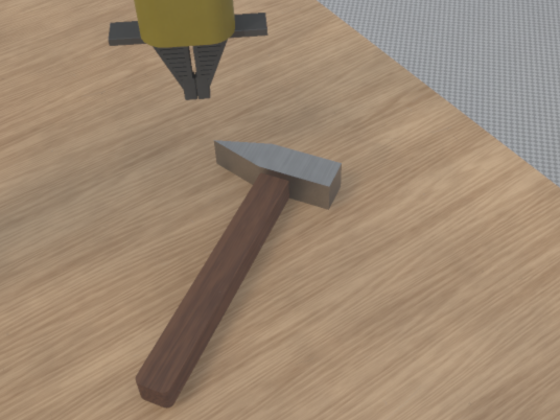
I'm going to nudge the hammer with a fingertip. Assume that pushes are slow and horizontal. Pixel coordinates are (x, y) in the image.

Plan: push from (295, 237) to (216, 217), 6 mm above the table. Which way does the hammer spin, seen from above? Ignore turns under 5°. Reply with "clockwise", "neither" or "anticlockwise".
clockwise
